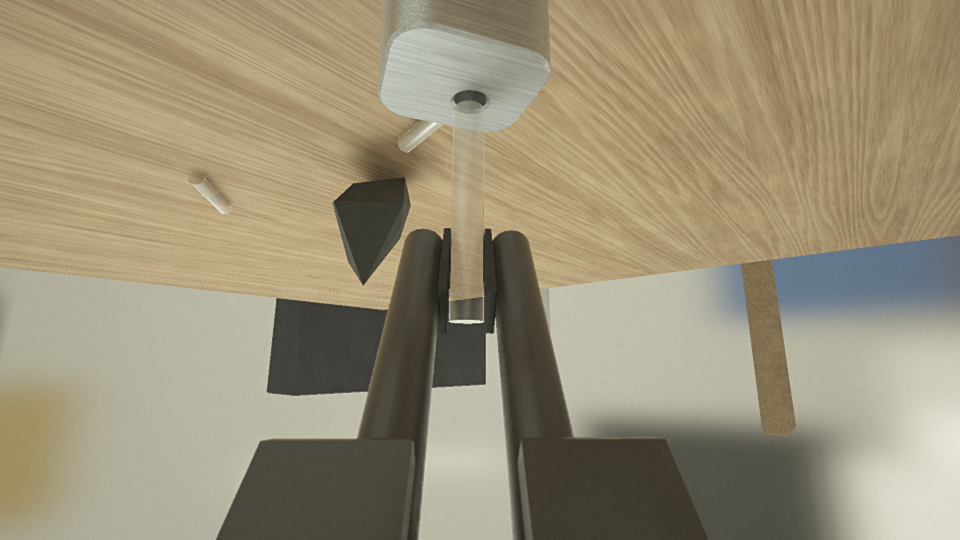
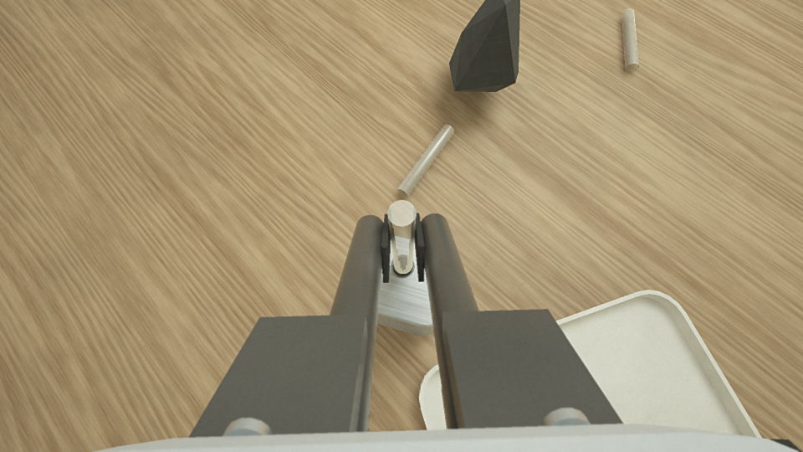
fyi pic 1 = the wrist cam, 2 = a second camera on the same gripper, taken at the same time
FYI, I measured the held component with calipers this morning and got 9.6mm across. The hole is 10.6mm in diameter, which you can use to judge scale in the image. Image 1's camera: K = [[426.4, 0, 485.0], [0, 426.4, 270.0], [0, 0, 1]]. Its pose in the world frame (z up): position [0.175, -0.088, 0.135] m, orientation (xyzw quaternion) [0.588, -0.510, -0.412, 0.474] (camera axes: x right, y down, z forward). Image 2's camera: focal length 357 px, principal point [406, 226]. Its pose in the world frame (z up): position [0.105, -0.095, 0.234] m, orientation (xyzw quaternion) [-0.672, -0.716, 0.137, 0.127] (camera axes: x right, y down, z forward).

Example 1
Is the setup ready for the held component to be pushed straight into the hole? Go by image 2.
Yes. It's lined up and straight, so push it straight in.
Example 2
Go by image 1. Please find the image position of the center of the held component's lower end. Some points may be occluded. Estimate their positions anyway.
[469, 108]
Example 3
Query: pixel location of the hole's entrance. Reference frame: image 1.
[470, 102]
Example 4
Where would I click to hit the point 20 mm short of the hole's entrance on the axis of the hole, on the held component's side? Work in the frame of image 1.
[469, 162]
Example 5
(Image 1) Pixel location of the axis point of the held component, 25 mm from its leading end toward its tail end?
[468, 184]
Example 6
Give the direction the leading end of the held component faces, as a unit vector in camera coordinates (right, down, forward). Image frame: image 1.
[0.00, -0.98, 0.21]
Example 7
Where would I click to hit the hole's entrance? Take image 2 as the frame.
[402, 266]
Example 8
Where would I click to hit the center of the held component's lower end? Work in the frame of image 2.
[403, 265]
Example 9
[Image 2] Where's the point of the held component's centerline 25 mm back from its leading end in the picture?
[402, 250]
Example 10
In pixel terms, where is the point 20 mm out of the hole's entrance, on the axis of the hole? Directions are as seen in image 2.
[402, 254]
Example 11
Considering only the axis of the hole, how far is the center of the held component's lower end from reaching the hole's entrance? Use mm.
2.2 mm
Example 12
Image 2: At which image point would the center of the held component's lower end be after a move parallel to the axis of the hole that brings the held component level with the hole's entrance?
[403, 266]
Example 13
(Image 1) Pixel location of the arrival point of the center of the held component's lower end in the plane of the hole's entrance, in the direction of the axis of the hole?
[469, 102]
